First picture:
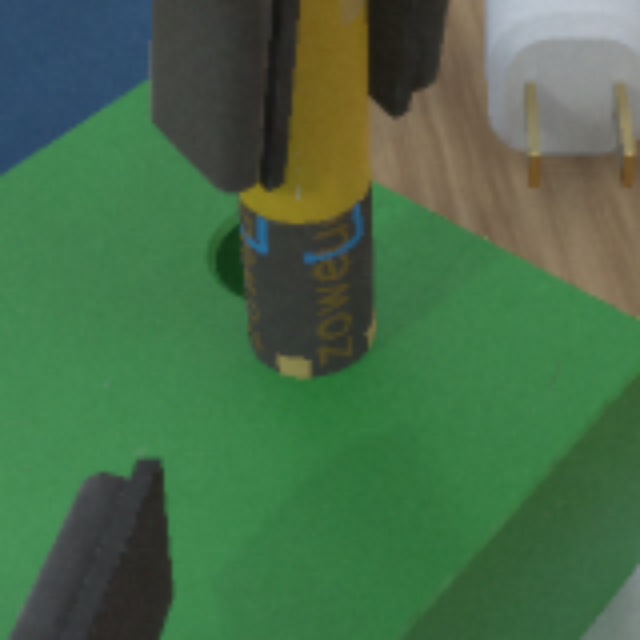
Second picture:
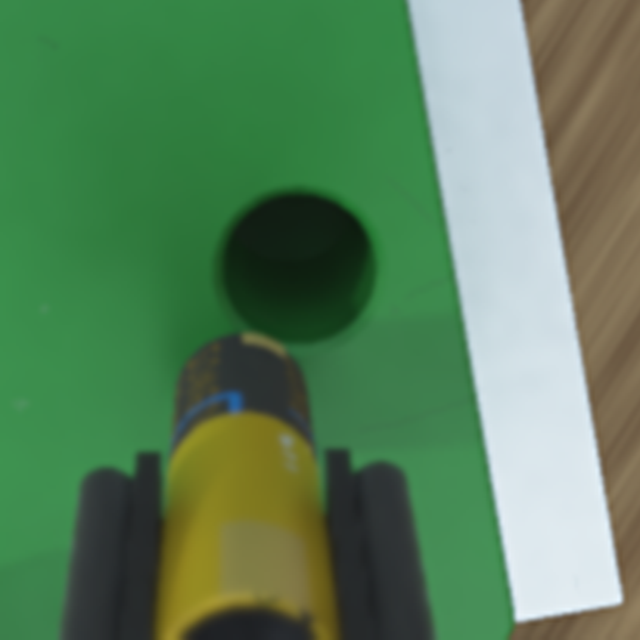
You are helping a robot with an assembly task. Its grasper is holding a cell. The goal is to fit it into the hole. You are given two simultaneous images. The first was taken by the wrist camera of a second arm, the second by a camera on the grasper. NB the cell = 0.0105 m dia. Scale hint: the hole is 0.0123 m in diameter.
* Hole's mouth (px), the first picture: (284, 248)
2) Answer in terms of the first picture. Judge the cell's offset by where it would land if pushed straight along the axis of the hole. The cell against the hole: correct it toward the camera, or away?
away
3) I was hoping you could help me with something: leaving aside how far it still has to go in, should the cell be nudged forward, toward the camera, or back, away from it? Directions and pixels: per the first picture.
back
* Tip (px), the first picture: (312, 333)
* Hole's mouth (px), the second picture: (299, 271)
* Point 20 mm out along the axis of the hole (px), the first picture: (270, 69)
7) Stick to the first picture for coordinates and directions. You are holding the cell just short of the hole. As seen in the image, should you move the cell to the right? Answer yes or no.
No
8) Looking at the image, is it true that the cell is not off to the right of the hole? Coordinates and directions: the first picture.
No
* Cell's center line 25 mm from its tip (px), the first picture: (299, 100)
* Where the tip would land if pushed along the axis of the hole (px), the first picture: (312, 335)
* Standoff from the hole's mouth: 0.0002 m
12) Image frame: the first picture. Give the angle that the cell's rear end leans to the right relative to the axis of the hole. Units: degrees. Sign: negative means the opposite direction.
0
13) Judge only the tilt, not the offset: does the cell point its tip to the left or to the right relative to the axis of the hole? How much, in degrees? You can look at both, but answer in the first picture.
0 degrees
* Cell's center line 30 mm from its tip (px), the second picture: (245, 570)
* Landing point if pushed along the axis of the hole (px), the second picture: (241, 395)
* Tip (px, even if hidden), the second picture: (241, 396)
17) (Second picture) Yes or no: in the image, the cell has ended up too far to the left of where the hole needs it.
Yes
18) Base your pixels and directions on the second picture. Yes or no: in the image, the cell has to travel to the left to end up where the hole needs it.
No
